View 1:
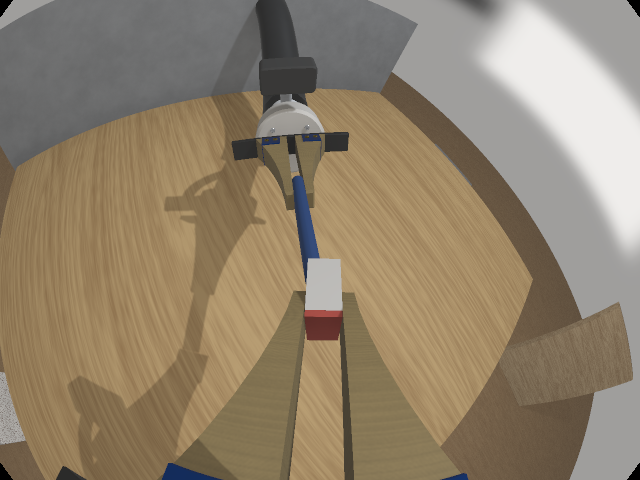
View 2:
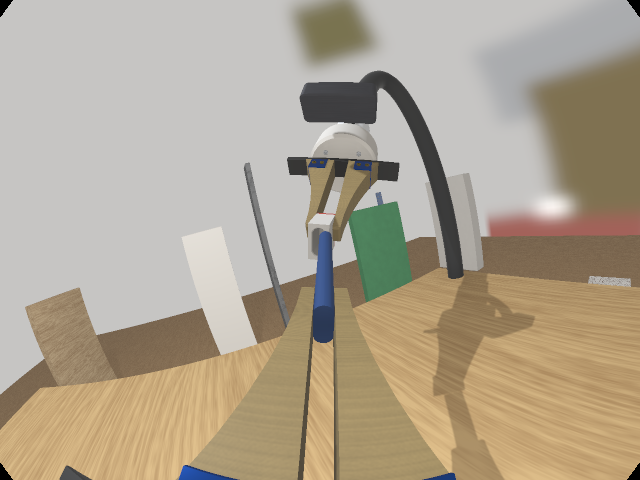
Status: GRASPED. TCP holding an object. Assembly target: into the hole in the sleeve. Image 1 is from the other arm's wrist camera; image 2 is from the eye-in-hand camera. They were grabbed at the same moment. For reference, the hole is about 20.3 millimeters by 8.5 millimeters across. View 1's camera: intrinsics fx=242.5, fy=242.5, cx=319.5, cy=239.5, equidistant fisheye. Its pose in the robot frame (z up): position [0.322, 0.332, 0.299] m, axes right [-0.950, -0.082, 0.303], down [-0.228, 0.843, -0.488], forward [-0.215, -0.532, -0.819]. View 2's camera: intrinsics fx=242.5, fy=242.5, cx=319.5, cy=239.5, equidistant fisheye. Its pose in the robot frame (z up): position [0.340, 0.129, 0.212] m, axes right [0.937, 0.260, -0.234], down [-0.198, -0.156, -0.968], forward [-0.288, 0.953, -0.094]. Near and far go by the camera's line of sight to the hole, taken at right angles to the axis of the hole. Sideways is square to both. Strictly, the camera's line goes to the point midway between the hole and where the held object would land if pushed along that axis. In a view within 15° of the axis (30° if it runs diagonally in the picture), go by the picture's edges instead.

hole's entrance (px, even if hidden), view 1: (323, 275)
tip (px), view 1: (313, 275)
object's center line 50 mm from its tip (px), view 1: (302, 211)
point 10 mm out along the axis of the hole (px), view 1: (323, 259)
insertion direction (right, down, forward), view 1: [-0.02, 0.72, -0.69]
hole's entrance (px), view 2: (318, 242)
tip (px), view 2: (325, 245)
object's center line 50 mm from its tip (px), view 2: (324, 285)
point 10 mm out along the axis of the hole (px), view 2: (315, 248)
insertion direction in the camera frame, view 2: [0.21, -0.35, 0.91]
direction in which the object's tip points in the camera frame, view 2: [0.03, -0.38, 0.93]
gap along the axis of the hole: 1.0 mm
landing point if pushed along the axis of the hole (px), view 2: (325, 244)
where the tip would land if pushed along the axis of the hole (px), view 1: (313, 276)
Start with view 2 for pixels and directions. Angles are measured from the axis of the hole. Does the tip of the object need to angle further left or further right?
Further right
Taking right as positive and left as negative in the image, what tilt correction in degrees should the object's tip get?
10°
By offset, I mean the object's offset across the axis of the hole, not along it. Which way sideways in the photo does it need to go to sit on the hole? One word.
left
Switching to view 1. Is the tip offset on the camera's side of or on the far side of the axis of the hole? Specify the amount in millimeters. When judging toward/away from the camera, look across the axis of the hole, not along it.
far side, 1.0 mm
